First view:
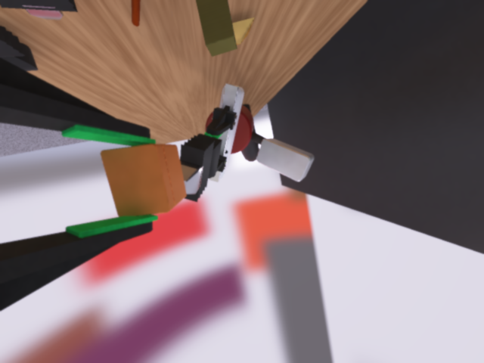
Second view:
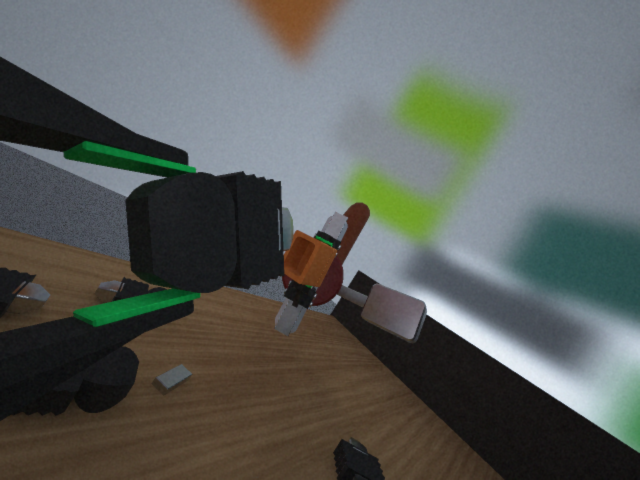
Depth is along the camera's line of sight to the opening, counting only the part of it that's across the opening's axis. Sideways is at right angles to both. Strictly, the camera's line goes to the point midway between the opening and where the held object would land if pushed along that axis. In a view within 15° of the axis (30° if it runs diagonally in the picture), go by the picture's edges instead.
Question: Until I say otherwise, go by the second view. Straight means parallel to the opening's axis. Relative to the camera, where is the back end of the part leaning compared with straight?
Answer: Toward the camera
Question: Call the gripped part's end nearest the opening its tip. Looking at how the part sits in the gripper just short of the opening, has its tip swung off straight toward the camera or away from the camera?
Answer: Its tip has swung 9.5° away from the camera.
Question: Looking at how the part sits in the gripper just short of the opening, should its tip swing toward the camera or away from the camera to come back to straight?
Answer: Its tip should swing 9.5° toward the camera.
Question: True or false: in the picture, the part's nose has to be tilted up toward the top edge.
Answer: False
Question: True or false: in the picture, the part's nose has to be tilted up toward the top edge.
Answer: False
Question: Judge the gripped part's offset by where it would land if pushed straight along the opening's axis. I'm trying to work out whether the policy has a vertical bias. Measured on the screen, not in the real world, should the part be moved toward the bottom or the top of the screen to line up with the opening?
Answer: Bottom
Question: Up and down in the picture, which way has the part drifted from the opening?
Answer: Up
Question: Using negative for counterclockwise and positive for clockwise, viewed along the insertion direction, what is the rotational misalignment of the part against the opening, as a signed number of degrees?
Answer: -22.1°
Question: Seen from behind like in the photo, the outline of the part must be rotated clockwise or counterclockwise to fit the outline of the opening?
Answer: clockwise
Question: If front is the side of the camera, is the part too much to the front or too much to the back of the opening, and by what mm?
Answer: Too much to the front, 1.8 mm.
